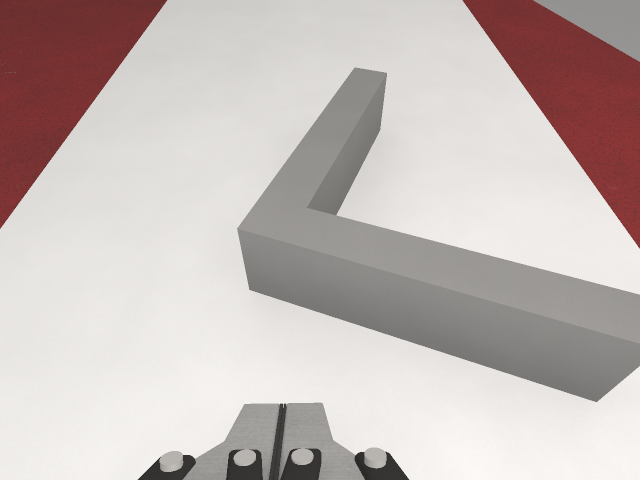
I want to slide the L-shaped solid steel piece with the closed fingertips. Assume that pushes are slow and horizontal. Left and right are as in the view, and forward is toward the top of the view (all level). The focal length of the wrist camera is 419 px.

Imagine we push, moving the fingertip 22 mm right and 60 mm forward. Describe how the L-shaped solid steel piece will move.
It slides along with almost no turn.

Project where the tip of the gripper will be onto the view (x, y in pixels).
(352, 269)

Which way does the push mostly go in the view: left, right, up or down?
up

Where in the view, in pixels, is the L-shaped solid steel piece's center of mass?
(372, 216)
